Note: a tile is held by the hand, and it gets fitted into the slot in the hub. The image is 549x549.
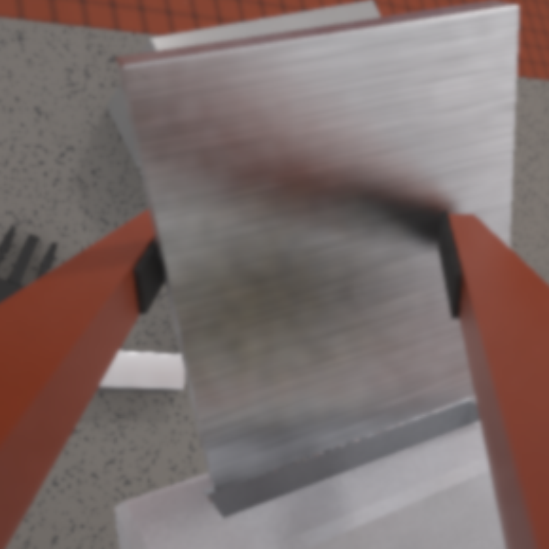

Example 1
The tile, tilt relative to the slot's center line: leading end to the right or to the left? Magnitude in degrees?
right, 3.8°

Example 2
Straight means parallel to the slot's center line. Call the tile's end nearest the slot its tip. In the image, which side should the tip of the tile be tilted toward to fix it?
Left

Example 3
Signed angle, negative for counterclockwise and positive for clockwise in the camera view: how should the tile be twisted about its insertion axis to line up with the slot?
-7.5°

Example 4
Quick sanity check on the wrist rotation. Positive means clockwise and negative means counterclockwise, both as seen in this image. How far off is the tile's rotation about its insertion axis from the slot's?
7.5°

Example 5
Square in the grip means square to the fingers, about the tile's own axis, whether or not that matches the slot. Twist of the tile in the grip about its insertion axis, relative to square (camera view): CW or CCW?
CCW

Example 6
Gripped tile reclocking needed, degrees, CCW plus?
-25.6°

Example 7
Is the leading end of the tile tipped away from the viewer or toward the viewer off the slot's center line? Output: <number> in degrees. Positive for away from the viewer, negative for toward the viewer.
+8.7

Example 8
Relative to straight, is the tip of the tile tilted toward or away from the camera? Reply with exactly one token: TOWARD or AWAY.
AWAY

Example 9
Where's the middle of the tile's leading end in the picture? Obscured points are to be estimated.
[363, 424]

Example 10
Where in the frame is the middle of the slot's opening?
[362, 449]

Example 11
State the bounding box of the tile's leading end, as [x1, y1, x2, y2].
[206, 367, 504, 493]

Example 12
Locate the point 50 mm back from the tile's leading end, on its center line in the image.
[339, 117]

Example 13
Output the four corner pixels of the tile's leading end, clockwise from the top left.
[206, 467], [485, 367], [504, 385], [215, 493]

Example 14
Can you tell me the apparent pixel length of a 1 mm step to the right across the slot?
6.2

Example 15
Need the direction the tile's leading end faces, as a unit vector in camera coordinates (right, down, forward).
[0.06, 0.88, 0.47]

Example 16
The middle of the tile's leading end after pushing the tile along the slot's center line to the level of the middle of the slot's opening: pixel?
[363, 449]
